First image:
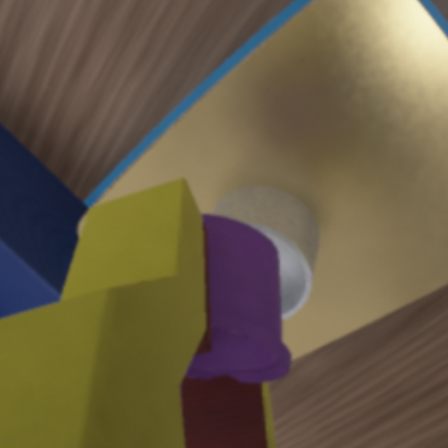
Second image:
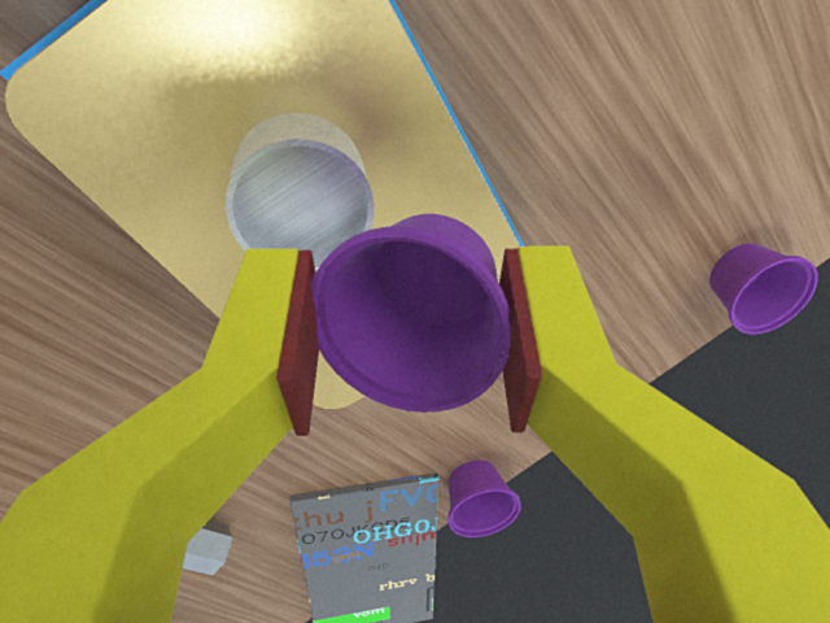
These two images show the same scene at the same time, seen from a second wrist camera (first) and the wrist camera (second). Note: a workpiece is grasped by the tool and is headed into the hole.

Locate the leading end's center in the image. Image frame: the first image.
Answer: (215, 249)
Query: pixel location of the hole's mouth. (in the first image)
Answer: (249, 276)
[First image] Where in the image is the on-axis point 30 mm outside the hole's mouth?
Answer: (220, 357)
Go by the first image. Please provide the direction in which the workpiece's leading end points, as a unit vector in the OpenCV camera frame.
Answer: [0.20, -0.93, 0.32]
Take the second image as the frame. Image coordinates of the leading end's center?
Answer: (434, 273)
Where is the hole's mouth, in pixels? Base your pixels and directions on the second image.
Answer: (302, 211)
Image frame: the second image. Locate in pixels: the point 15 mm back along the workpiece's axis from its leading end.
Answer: (415, 310)
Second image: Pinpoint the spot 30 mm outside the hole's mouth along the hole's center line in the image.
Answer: (306, 280)
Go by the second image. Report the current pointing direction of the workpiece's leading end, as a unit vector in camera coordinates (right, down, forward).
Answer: [0.25, -0.49, 0.83]
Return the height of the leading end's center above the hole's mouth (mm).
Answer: 25.1
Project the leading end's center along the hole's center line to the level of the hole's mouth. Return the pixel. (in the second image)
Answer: (411, 219)
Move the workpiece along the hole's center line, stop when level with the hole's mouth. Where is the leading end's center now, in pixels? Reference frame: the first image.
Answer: (242, 190)
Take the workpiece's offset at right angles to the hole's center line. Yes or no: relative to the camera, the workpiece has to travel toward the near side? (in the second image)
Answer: Yes
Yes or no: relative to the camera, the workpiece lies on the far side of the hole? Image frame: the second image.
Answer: Yes
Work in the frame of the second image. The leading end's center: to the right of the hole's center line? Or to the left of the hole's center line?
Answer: Right
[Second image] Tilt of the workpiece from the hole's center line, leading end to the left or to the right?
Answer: Right
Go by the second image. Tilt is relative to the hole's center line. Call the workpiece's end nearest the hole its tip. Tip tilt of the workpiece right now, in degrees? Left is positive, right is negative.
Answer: -24.5°
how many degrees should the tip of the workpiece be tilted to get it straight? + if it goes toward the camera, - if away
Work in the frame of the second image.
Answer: +9.4°
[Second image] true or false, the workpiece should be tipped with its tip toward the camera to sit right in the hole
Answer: true
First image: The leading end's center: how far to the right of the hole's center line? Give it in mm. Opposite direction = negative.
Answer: -9.3
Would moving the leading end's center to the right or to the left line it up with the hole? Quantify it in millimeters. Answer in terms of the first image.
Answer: 9.3 mm right
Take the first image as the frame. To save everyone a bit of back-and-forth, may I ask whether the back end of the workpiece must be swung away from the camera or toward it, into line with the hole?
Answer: Toward
